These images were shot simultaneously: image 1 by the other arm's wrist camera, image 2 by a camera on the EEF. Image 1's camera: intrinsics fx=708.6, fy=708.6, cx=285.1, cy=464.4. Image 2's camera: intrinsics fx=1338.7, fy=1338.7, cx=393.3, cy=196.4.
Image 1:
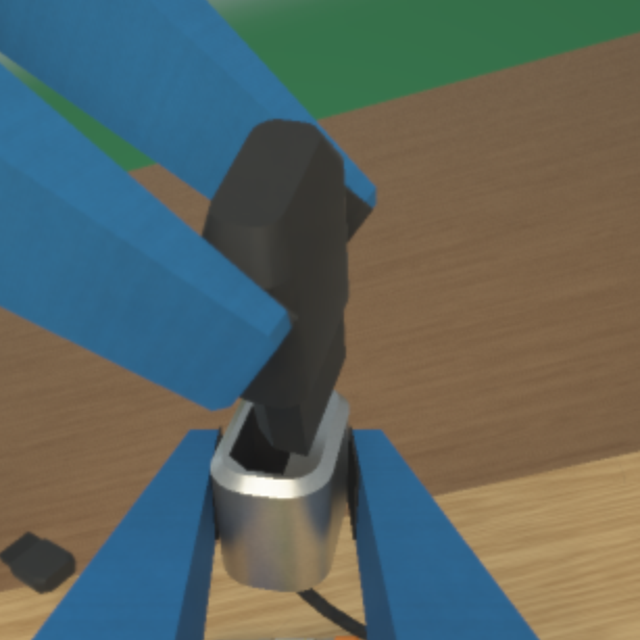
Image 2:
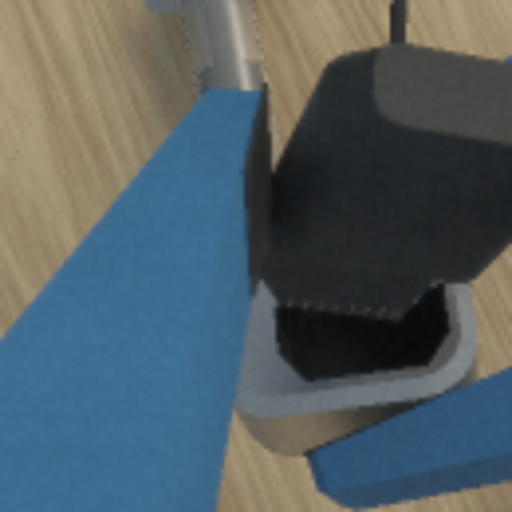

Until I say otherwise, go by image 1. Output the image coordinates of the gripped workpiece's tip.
[300, 399]
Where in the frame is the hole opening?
[268, 432]
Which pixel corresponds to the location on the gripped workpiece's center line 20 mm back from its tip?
[289, 327]
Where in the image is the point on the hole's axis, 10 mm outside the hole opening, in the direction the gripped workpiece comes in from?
[265, 388]
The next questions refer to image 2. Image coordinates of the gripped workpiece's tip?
[340, 276]
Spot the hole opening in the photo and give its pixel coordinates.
[363, 334]
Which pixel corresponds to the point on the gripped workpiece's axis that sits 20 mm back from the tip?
[384, 214]
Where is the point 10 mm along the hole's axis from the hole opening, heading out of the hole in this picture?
[356, 310]
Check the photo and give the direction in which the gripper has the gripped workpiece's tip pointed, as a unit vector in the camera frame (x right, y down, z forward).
[-0.30, 0.42, 0.86]
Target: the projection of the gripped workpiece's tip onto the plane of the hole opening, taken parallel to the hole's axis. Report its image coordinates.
[345, 294]
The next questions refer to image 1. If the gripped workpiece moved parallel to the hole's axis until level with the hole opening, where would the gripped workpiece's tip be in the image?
[301, 430]
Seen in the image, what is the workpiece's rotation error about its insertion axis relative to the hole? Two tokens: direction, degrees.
clockwise 8
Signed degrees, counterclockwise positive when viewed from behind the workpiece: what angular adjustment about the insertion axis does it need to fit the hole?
+8
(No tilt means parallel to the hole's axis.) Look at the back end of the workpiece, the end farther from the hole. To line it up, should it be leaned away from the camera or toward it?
Away
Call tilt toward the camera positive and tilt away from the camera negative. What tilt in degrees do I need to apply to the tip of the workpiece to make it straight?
+21°
